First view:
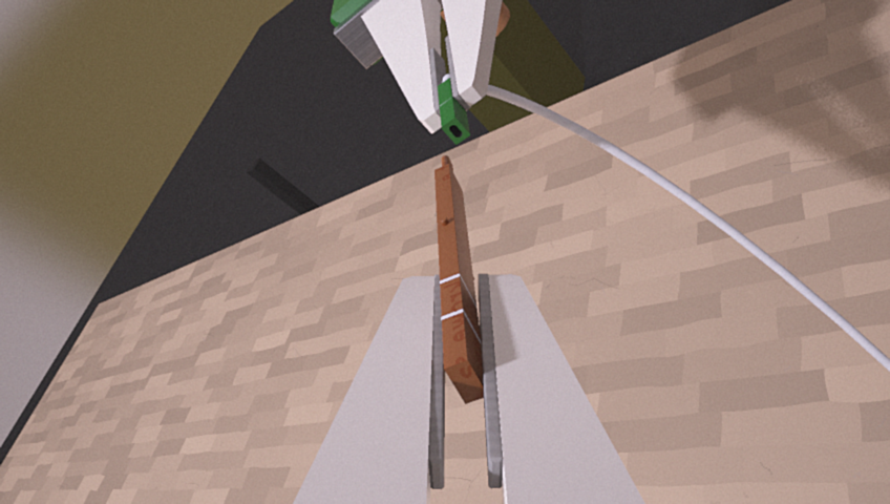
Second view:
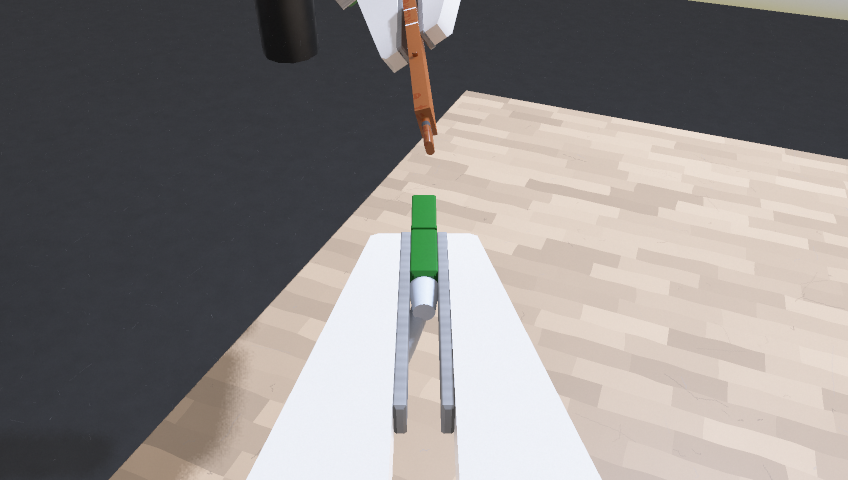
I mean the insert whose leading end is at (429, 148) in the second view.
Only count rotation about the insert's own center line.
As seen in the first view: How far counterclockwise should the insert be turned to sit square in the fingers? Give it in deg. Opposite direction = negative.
-22.3
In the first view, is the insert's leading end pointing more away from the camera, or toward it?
Away
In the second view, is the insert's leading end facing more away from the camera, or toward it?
Toward
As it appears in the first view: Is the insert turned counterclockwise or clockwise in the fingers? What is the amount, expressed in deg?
22.3 degrees counterclockwise
